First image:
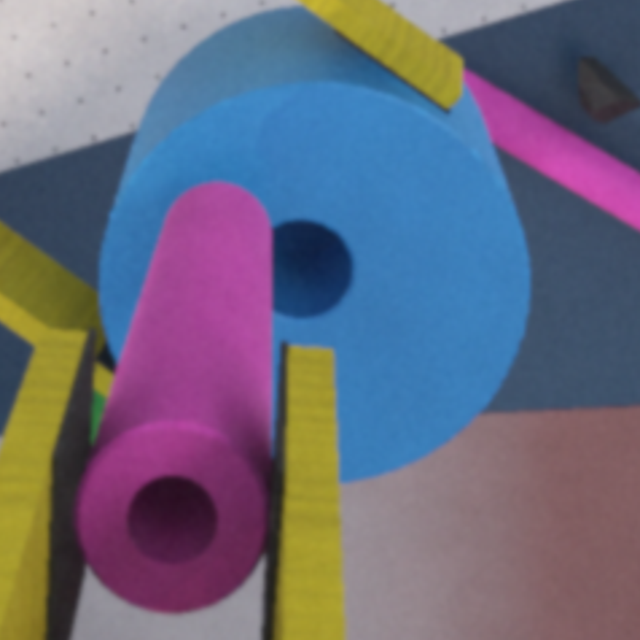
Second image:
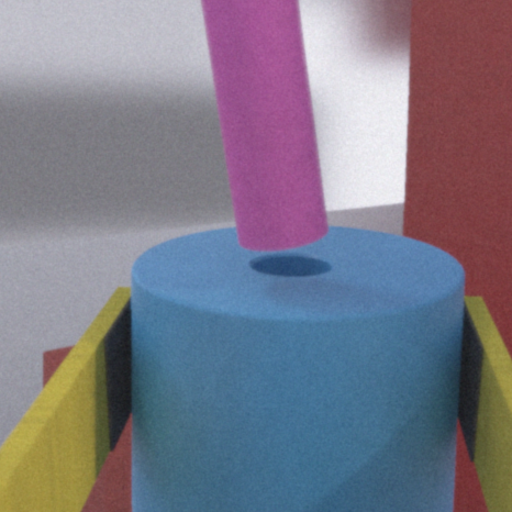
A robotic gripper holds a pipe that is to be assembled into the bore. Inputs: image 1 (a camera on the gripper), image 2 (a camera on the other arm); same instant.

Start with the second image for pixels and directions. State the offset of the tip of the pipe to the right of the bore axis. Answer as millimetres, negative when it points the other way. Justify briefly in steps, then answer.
Tip at (283, 235), bore at (291, 264)
Gap along the axis ≈ 9.4 mm
Pushed straight in, it lands at (282, 288)
Its miss has a component of 8.8 px to the left
Scale that way ≈ 5.43 px/mm
Offset = 8.8 / 5.43 = 1.6 mm
Final answer: -1.6
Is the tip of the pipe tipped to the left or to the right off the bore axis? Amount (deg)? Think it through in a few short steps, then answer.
Tip at (283, 235)
30 mm back along its center line: (258, 60)
If it were straight, that would be at (287, 59)
The difference has a component of 28.4 px to the left
At about 6.07 px/mm, that's 28.4 / 6.07 = 4.7 mm
Its rear end leans asin(4.7 / 30) = 9° that way, so its tip points to the right
Final answer: 9 degrees right
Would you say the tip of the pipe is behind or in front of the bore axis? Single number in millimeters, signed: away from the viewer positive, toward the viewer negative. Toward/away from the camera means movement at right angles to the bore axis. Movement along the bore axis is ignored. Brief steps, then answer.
The second image: tip at (283, 235), bore at (291, 264)
The first image: tip at (217, 236), bore at (300, 271)
Let g be the gap along the axis, d the offset away from the second image's camera, and s the offset to the right in the second image
s ≈ -1.6 mm
In the second image it looks 4.9 mm out along the axis: 0.96 g + 0.27 d = 4.9
In the first image it looks -11.9 mm across the axis (right is positive): 0.85 d - 0.52 s = -11.9
Solving: g = 9.3 mm, d = -15.0 mm
Final answer: -15.0
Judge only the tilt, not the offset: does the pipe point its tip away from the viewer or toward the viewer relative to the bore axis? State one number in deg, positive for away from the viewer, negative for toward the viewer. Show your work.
If it were straight, the pipe would be seen about 76° from end-on
It's seen about 72° from end-on
Its rear end leans 76 - 72 = 4° toward the viewer, so its tip points away from the viewer
Final answer: +4
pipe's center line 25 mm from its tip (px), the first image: (210, 276)
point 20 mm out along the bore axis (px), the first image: (299, 328)
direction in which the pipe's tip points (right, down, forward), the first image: [-0.01, -0.07, 1.00]
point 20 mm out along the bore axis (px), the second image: (294, 162)
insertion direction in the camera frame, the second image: [-0.03, 0.99, 0.11]
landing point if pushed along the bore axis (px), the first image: (220, 212)
